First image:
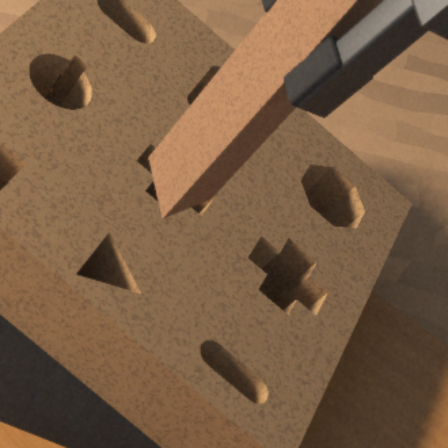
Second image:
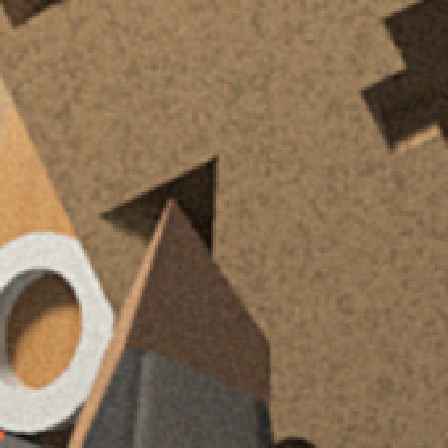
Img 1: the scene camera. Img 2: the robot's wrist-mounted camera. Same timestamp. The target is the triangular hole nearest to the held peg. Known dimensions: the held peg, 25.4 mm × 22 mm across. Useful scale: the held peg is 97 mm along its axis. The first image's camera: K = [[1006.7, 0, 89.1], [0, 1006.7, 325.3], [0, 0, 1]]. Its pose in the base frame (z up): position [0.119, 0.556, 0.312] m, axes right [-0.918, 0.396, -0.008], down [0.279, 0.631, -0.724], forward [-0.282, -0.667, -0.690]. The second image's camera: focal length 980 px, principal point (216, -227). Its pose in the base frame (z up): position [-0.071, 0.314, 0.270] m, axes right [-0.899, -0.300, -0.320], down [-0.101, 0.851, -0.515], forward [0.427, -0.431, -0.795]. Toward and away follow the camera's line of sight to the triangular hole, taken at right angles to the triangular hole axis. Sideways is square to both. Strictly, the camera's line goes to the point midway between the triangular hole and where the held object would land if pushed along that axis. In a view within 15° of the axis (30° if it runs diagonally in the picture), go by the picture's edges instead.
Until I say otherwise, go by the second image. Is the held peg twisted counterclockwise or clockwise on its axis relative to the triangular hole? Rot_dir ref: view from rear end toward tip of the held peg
counterclockwise

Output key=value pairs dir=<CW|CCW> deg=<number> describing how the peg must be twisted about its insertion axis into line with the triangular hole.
dir=CW deg=39

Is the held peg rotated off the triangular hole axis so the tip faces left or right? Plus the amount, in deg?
left, 1°
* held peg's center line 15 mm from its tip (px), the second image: (171, 343)

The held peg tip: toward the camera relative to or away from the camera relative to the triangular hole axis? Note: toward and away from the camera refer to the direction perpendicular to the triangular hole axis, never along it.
toward

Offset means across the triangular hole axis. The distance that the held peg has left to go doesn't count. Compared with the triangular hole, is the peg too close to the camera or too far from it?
Too close
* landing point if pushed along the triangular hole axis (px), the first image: (117, 253)
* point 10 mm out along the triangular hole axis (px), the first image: (122, 251)
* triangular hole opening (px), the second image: (175, 222)
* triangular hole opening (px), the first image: (109, 266)
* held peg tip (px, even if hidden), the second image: (181, 296)
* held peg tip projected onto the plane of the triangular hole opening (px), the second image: (209, 203)
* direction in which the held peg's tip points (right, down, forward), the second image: [0.06, 0.11, 0.99]
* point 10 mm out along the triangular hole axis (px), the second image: (167, 243)
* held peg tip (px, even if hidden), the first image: (172, 193)

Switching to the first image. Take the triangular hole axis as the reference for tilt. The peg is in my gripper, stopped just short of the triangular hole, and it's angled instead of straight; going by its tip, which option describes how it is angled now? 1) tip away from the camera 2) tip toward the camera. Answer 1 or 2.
2

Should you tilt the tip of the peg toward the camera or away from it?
away
